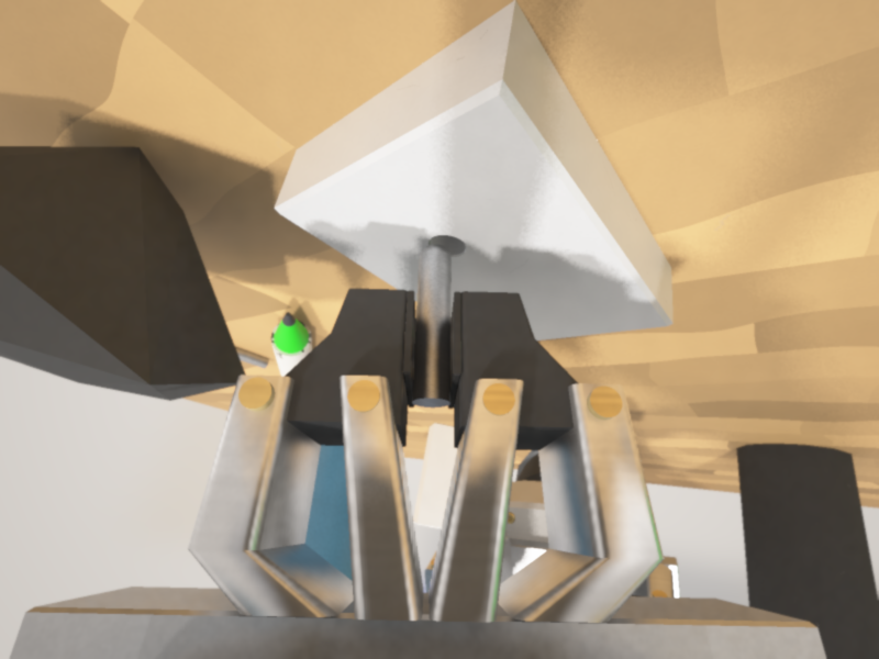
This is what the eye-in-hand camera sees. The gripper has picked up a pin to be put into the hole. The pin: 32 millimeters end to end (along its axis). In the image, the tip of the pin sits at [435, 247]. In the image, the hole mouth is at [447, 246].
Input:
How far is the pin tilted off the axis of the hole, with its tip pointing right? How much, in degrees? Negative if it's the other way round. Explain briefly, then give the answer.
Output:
Tip at [435, 247]
30 mm back along its center line: [431, 391]
If it were straight, that would be at [406, 390]
The difference has a component of 25.0 px right
At about 5.71 px/mm, that's 25.0 / 5.71 = 4.4 mm
Its rear end leans asin(4.4 / 30) = 8° that way, so its tip points left
=> -8
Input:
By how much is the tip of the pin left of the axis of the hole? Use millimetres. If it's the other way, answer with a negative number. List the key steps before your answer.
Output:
Tip at [435, 247], hole at [447, 246]
Gap along the axis ≈ 0.3 mm
Pushed straight in, it lands at [435, 246]
Its miss has a component of 11.7 px left
Scale that way ≈ 4.96 px/mm
Offset = 11.7 / 4.96 = 2.4 mm
=> 2.4
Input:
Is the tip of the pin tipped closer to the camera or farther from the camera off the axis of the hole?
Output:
farther
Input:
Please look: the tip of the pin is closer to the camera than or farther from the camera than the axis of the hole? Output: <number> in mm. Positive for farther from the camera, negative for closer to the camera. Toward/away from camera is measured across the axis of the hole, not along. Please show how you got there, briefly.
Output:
Tip at [435, 247], hole at [447, 246]
Gap along the axis ≈ 0.3 mm
Pushed straight in, it lands at [435, 246]
Its miss has a component of 2.1 px farther from the camera
Scale that way ≈ 2.66 px/mm
Offset = 2.1 / 2.66 = 0.8 mm
=> 0.8
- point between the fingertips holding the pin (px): [433, 318]
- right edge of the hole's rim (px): [465, 250]
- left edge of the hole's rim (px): [429, 242]
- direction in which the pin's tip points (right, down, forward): [0.02, -0.91, 0.42]
